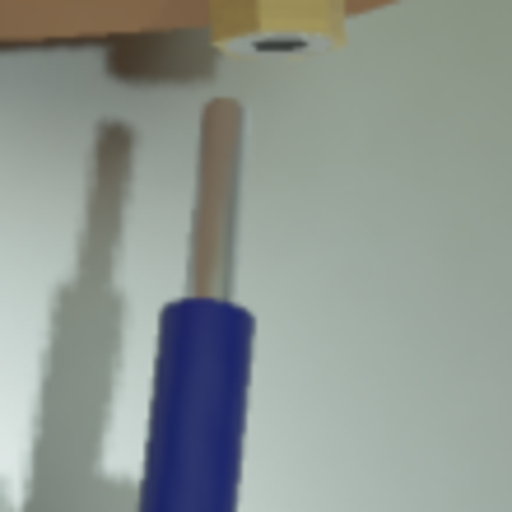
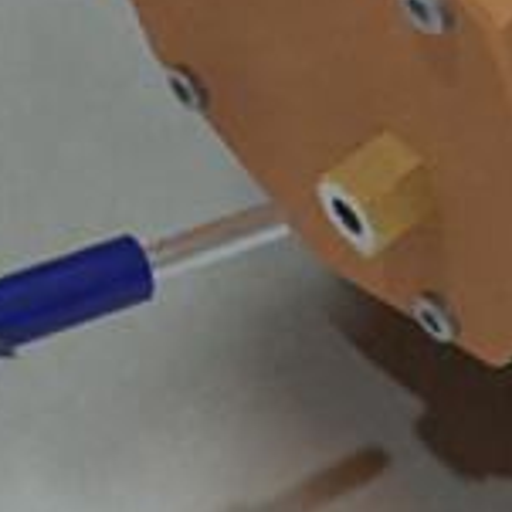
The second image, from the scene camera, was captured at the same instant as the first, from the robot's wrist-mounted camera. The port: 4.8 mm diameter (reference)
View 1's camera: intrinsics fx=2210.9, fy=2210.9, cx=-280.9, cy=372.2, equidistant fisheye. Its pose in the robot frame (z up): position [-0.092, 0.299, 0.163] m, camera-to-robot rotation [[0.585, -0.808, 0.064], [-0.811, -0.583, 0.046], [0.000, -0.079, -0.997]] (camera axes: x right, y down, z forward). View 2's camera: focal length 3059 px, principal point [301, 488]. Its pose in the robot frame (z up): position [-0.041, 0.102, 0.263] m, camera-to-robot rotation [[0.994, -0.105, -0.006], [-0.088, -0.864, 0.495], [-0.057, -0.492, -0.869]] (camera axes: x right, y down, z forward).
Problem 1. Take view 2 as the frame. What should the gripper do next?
Tilt the grasped banana plug's back end 15.6° toward the bottom of the picture and 8.1° to the far side, pivoting on its leading end. Move the grasped banana plug 4.1 mm toward the bottom of the picture and 2.1 mm to the near side. Then guide it straight in.
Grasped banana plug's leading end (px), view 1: [226, 105]
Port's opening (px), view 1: [279, 45]
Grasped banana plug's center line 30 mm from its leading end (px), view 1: [192, 467]
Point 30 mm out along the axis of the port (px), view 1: [291, 423]
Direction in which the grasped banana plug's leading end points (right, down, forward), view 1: [0.17, -0.93, 0.32]
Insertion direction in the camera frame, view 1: [0.00, -1.00, 0.08]
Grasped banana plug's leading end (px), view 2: [283, 216]
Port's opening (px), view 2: [347, 216]
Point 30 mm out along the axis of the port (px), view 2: [128, 381]
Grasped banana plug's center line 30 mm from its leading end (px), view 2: [33, 303]
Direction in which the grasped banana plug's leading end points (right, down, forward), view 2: [0.84, -0.33, 0.42]
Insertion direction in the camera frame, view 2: [0.75, -0.59, 0.28]
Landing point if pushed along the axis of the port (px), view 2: [319, 189]
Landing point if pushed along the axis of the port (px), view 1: [224, 43]
